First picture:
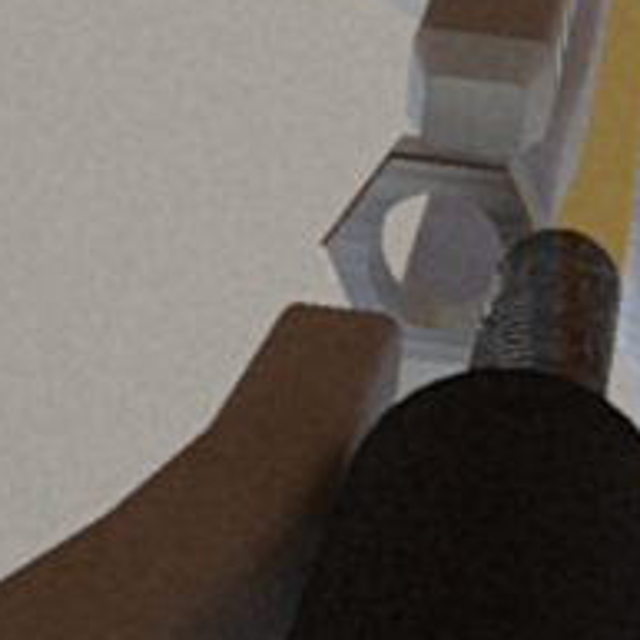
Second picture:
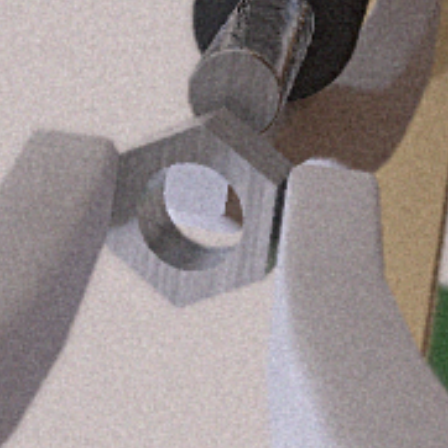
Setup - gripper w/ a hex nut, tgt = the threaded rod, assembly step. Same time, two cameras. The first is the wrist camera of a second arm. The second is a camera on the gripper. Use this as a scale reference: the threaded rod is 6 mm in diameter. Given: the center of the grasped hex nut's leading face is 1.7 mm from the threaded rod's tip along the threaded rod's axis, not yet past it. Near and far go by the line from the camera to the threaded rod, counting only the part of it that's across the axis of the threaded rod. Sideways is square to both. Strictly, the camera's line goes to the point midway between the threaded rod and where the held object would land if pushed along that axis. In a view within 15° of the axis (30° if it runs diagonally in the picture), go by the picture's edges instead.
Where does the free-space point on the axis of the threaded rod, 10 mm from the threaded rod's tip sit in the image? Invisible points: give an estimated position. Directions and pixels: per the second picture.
[211, 137]
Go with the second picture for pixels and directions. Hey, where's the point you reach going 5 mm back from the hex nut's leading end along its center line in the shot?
[190, 216]
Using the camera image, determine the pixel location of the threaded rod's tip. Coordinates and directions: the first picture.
[557, 286]
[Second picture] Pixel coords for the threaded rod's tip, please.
[234, 95]
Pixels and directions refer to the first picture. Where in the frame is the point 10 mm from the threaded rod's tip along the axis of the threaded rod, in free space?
[573, 212]
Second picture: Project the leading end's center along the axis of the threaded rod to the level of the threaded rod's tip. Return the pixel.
[218, 187]
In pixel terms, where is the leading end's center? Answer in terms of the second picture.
[214, 195]
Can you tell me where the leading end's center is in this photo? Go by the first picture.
[435, 261]
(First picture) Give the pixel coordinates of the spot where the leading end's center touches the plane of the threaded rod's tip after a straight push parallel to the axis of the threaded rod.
[431, 274]
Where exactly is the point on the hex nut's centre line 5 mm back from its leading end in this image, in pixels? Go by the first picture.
[447, 239]
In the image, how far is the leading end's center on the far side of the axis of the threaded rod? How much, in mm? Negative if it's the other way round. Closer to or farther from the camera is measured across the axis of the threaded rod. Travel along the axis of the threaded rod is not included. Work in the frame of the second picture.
5.6
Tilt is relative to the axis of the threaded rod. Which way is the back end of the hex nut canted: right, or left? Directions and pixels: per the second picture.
It's canted left.
